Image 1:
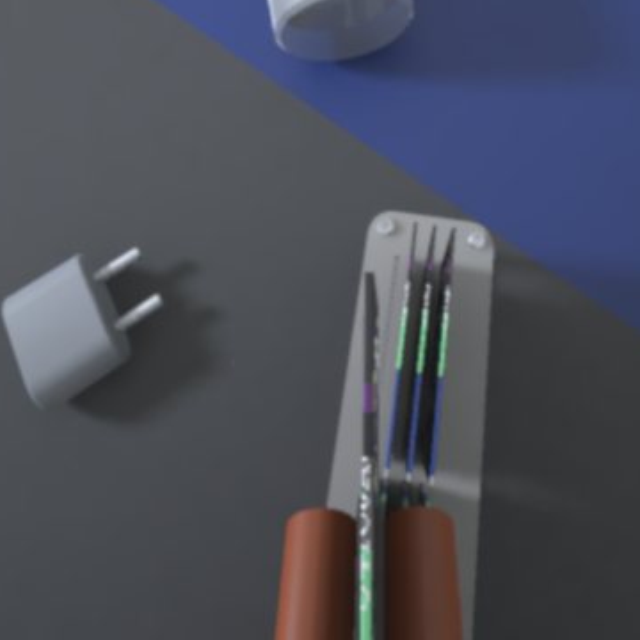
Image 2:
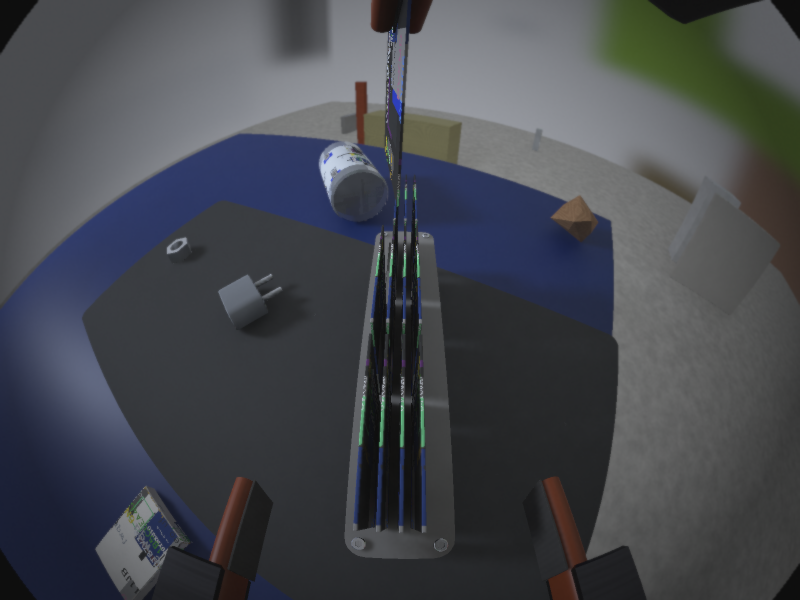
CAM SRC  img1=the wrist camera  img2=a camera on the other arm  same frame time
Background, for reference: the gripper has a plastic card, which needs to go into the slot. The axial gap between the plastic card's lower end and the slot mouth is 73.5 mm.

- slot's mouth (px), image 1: (385, 350)
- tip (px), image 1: (376, 467)
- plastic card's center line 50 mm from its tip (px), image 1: (373, 536)
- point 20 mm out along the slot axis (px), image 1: (384, 345)
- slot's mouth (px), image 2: (388, 267)
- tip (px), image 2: (390, 172)
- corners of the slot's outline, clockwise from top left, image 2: (389, 243), (391, 243), (387, 298), (384, 298)
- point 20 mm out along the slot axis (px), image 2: (387, 241)
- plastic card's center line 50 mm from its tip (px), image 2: (395, 52)
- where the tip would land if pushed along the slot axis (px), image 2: (391, 295)
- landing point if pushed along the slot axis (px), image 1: (383, 446)
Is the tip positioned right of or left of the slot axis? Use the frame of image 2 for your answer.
right
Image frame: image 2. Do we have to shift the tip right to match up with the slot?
no
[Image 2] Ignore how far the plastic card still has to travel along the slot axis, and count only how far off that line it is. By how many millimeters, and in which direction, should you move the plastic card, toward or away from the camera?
24.1 mm away from the camera
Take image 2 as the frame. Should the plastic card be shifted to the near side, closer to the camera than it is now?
No
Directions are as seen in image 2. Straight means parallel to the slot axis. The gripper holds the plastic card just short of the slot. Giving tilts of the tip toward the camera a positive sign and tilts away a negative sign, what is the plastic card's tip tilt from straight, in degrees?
-4°
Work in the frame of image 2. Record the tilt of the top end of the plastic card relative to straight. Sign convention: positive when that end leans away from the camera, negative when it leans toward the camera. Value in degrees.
-4°
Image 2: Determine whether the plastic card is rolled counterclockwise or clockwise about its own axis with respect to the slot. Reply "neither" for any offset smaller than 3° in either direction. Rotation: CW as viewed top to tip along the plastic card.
counterclockwise
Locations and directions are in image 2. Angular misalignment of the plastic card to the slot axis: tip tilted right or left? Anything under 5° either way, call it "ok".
ok
